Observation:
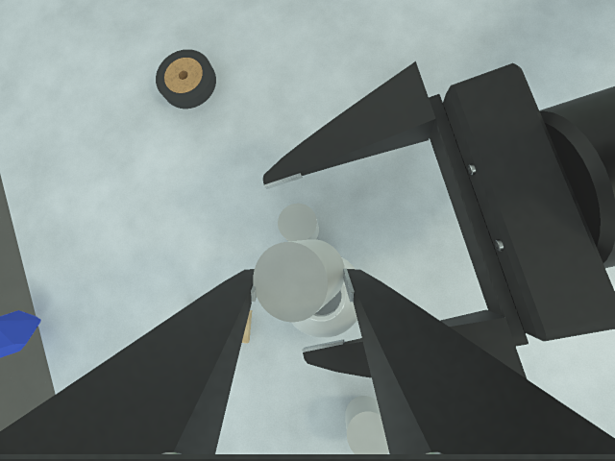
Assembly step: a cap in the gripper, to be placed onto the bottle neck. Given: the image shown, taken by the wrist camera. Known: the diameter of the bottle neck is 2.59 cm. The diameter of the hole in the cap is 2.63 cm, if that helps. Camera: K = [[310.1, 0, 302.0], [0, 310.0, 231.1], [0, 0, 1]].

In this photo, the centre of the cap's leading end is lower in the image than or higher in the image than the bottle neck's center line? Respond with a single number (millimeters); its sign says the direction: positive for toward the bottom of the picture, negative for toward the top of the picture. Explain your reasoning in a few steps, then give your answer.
Leading end at [313, 271], bottle neck at [320, 295]
Gap along the axis ≈ 13.4 mm
Pushed straight on, it lands at [315, 272]
Its miss has a component of 22.5 px toward the top of the picture
Scale that way ≈ 1.98 px/mm
Offset = 22.5 / 1.98 = 11.4 mm
=> -11.4
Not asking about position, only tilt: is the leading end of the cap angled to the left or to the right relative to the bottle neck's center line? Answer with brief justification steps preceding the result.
Leading end at [313, 271]
30 mm back along its center line: [290, 281]
If it were straight, that would be at [308, 267]
The difference has a component of 18.0 px to the left
At about 2.61 px/mm, that's 18.0 / 2.61 = 6.9 mm
Its back end leans asin(6.9 / 30) = 13° that way, so its leading end points to the right
=> right
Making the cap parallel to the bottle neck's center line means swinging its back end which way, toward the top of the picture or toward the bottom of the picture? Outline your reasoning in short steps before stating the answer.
Leading end at [313, 271]
30 mm back along its center line: [290, 281]
If it were straight, that would be at [308, 267]
The difference has a component of 13.7 px toward the bottom of the picture
At about 2.65 px/mm, that's 13.7 / 2.65 = 5.2 mm
Its back end leans asin(5.2 / 30) = 10° that way, so its leading end points toward the top of the picture
=> up
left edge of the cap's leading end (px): [284, 270]
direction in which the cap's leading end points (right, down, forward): [0.33, -0.01, 0.94]
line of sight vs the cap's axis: 19°
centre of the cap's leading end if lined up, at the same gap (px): [319, 295]
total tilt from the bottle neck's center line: 17°
